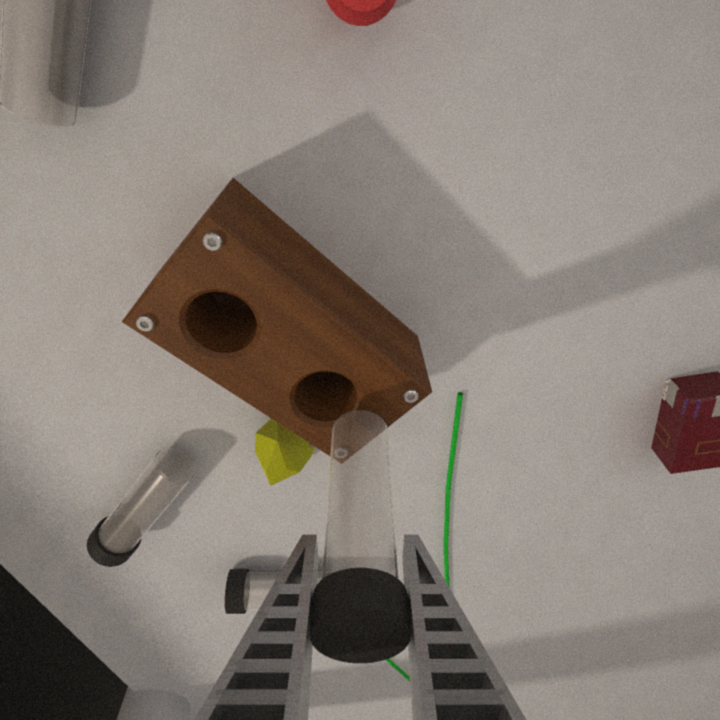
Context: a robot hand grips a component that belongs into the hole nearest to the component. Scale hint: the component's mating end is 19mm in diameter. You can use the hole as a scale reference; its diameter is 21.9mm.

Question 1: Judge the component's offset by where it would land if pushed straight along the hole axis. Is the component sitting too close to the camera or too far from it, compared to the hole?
Too far

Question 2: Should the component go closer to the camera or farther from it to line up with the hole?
Closer

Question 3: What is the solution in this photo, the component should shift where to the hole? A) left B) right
A

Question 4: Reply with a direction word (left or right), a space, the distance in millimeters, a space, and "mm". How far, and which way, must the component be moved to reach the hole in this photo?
left 11.6 mm

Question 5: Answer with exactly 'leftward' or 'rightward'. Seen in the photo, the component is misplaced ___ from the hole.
rightward

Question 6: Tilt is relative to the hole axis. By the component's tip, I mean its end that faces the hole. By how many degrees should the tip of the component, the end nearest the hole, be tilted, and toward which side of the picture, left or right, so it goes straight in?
2° to the left
